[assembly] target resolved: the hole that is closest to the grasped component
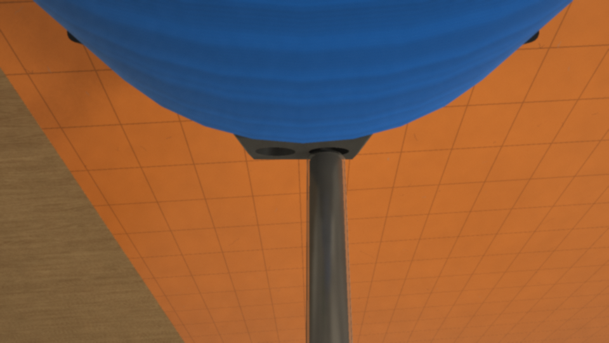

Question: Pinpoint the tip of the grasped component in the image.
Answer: (325, 157)
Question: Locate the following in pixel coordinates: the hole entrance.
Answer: (328, 151)
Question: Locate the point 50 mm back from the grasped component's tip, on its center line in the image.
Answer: (328, 313)
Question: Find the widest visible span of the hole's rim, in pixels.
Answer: 40 px
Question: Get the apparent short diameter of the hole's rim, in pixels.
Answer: 8 px
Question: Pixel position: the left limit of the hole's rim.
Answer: (308, 152)
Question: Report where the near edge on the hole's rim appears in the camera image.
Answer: (328, 147)
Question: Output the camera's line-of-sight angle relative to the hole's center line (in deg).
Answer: 77.9°
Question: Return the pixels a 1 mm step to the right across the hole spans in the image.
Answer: 2.9
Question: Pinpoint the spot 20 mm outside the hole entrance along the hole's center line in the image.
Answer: (329, 210)
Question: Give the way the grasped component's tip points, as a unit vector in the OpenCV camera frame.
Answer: [0.01, -0.92, 0.39]
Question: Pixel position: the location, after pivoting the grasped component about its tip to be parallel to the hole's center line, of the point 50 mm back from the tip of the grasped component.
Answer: (327, 309)
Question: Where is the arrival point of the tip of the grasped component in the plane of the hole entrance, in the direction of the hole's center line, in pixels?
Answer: (325, 153)
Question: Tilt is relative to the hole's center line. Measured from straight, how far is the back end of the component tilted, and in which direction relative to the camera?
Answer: 13.6°, toward the camera
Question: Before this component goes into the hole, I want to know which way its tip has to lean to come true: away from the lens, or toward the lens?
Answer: Toward the lens
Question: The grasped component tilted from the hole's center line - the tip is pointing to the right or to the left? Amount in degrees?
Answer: left, 0.5°
